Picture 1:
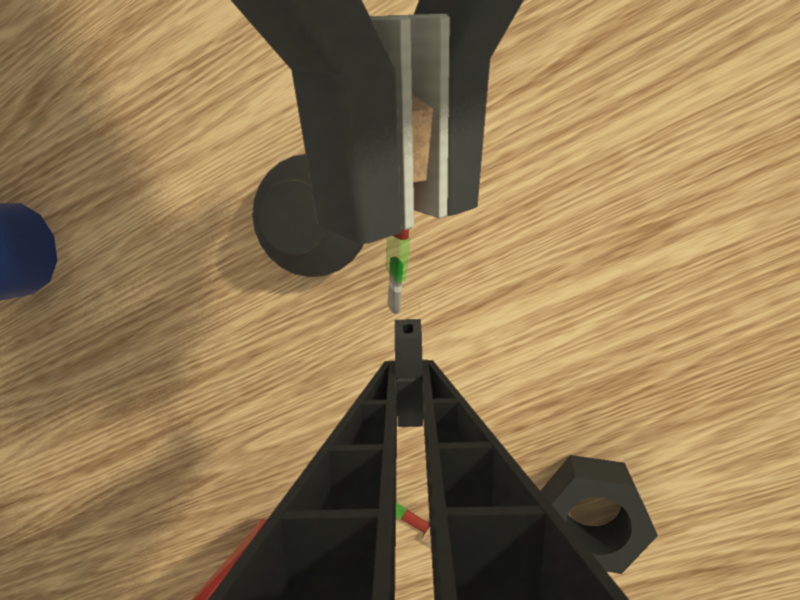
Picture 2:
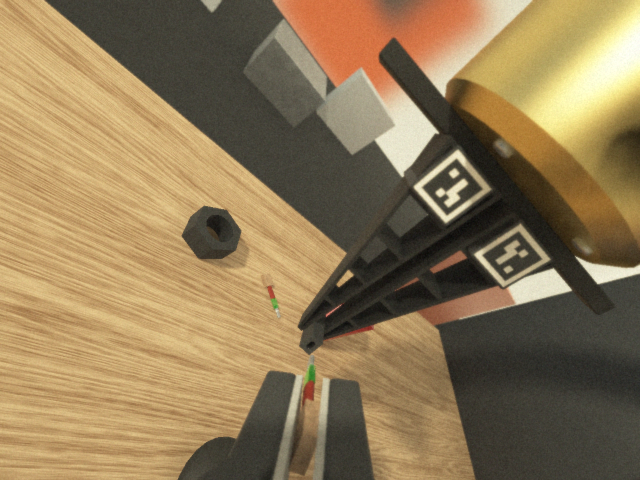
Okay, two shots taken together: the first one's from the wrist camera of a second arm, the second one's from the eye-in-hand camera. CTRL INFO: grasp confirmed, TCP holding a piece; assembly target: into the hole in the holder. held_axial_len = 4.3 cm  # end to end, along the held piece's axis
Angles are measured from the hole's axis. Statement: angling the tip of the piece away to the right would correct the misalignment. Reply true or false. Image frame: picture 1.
true
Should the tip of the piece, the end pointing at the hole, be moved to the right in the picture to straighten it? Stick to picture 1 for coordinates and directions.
Yes
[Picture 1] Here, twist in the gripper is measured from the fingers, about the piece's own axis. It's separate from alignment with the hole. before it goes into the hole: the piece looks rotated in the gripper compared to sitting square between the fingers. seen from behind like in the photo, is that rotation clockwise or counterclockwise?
clockwise
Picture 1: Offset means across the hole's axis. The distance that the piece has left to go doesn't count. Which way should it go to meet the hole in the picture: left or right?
Right
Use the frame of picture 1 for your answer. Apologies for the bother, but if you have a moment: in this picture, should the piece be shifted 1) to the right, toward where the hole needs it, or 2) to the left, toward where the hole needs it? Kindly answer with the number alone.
1
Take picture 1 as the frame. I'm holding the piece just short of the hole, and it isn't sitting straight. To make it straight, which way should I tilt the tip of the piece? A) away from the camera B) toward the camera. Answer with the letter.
B
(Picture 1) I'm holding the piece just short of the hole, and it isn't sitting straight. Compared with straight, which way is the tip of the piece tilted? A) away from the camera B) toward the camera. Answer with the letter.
A
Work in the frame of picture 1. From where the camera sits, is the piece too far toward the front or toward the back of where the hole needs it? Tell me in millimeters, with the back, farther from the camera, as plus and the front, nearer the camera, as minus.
+2.1 mm
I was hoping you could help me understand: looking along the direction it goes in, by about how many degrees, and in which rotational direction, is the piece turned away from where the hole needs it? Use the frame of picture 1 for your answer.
25.1° counterclockwise
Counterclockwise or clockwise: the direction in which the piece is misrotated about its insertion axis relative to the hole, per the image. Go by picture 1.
counterclockwise
